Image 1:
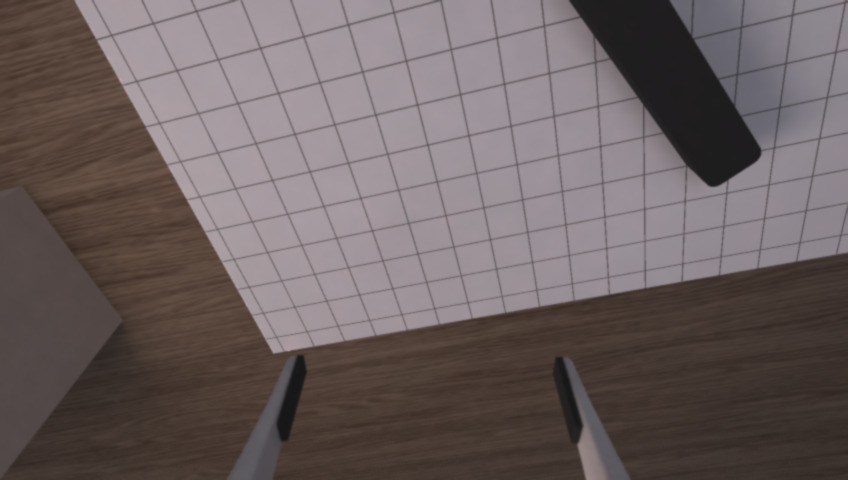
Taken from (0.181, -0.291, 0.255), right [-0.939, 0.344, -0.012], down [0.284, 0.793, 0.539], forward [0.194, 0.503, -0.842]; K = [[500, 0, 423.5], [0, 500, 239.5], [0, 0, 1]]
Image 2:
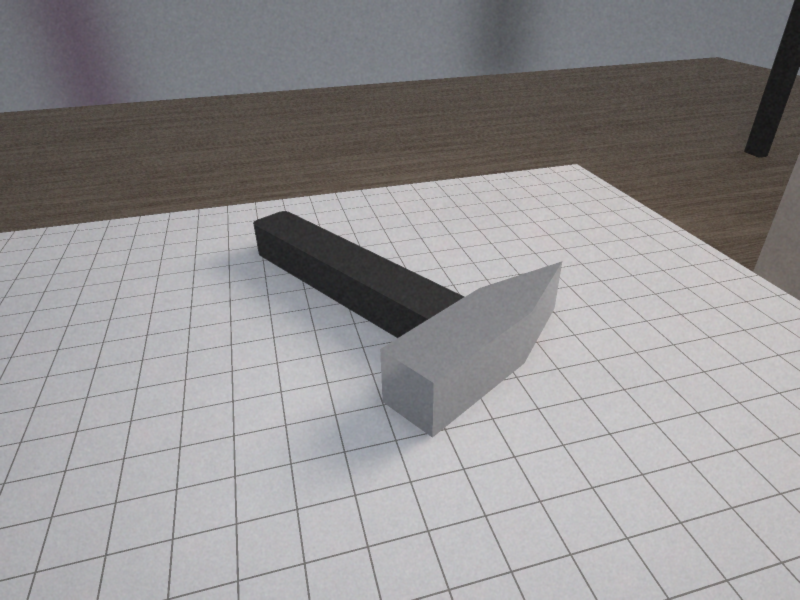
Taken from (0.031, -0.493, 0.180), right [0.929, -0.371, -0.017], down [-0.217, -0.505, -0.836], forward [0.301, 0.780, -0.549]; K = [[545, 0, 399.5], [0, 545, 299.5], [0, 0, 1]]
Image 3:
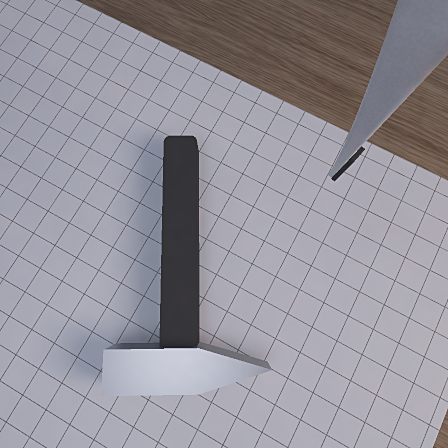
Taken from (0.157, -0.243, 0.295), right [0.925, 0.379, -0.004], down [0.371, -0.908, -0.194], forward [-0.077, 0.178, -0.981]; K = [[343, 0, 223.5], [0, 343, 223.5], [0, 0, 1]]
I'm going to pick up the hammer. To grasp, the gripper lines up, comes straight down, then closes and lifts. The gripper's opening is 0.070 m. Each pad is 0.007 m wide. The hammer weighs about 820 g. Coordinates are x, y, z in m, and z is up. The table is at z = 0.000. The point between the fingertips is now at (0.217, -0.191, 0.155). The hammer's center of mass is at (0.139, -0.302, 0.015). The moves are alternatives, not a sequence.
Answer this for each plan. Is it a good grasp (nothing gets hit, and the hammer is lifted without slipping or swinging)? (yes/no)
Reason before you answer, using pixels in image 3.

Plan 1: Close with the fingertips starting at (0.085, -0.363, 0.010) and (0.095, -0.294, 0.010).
Open fingertips: (80, 403) and (129, 321)
Their height above the table: 0.010 m
Way in: clear.
The fingers overlap it by 0.021 m from their tips.
They only catch its edge, so the first finger pushes it aside.
Answer: no

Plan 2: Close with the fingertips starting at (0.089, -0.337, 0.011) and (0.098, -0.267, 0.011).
Open fingertips: (99, 371) and (147, 292)
Their height above the table: 0.011 m
Way in: clear.
The fingers overlap it by 0.020 m from their tips.
They only catch its edge, so the first finger pushes it aside.
Answer: no
